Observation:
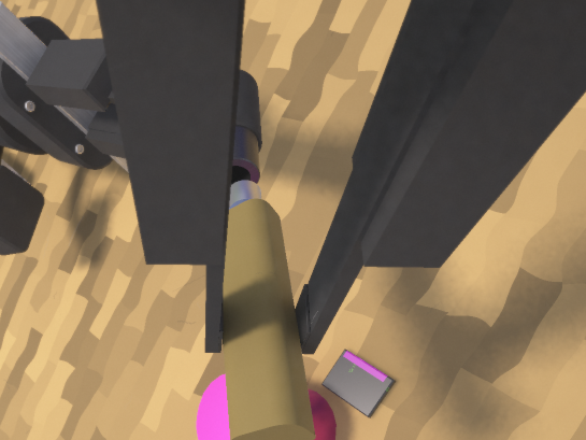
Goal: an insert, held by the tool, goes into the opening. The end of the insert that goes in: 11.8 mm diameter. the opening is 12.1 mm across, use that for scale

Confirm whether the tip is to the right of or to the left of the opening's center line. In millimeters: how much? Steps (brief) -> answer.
Tip at (243, 192), opening at (233, 178)
Gap along the axis ≈ 8.8 mm
Pushed straight in, it lands at (242, 173)
Its miss has a component of 9.2 px right
Scale that way ≈ 2.87 px/mm
Offset = 9.2 / 2.87 = 3.2 mm
Answer: Right, 3.2 mm

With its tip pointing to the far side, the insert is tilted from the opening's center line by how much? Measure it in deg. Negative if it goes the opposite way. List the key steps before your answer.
Tip at (243, 192)
50 mm back along its center line: (257, 315)
If it were straight, that would be at (250, 323)
The difference has a component of 7.2 px to the near side
At about 1.56 px/mm, that's 7.2 / 1.56 = 4.6 mm
Its rear end leans asin(4.6 / 50) = 5° that way, so its tip points to the far side
Answer: 5

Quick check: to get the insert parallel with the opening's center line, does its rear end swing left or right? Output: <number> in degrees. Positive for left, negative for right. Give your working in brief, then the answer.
Tip at (243, 192)
50 mm back along its center line: (257, 315)
If it were straight, that would be at (250, 323)
The difference has a component of 8.0 px right
At about 3.39 px/mm, that's 8.0 / 3.39 = 2.4 mm
Its rear end leans asin(2.4 / 50) = 3° that way, so its tip points left
Answer: 3

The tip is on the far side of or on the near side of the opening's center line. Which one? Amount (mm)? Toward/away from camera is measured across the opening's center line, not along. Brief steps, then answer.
Tip at (243, 192), opening at (233, 178)
Gap along the axis ≈ 8.8 mm
Pushed straight in, it lands at (242, 173)
Its miss has a component of 4.3 px to the near side
Scale that way ≈ 2.03 px/mm
Offset = 4.3 / 2.03 = 2.1 mm
Answer: Near side, 2.1 mm
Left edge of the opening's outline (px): (216, 179)
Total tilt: 6 deg
